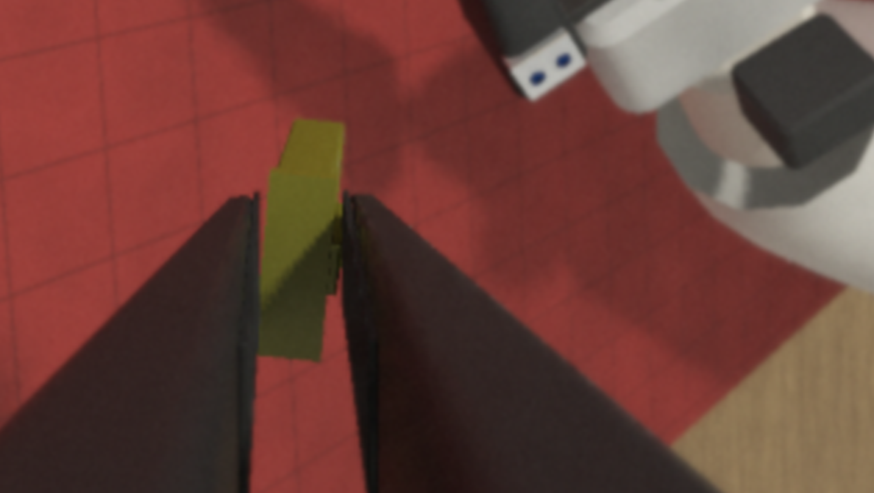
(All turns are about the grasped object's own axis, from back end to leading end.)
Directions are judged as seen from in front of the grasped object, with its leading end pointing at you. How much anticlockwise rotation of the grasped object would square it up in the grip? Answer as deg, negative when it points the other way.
-5
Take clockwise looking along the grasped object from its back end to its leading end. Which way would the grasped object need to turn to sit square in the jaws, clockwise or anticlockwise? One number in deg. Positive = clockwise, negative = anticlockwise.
-5
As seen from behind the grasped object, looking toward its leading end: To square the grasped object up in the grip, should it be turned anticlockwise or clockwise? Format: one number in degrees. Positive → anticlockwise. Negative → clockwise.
+5
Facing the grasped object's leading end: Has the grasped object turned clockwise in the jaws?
no
